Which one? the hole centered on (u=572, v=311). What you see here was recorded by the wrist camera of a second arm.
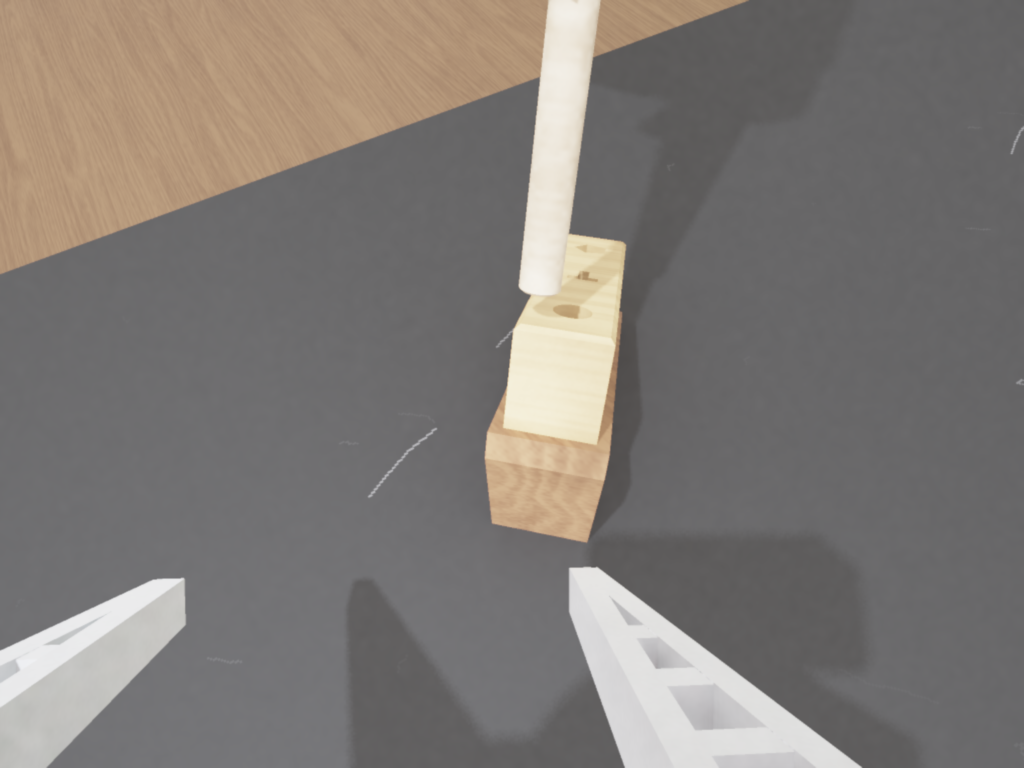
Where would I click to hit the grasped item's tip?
x=539, y=290
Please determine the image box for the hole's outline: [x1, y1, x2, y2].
[552, 304, 592, 318]
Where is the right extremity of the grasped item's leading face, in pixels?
x=558, y=292
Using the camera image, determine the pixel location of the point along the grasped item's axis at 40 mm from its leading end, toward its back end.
x=567, y=59
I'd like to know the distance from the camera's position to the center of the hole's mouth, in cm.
13.4 cm
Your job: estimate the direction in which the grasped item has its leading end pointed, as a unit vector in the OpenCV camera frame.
[-0.09, 0.88, 0.46]
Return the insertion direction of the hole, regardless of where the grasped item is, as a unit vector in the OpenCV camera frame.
[-0.10, 0.89, 0.45]
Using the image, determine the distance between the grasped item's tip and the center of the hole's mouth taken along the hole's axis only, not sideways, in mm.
7 mm
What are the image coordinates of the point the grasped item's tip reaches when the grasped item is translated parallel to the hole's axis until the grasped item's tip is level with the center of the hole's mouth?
x=535, y=323
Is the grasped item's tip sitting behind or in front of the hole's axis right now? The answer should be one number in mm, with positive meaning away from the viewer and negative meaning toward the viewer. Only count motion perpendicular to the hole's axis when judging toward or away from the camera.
-10
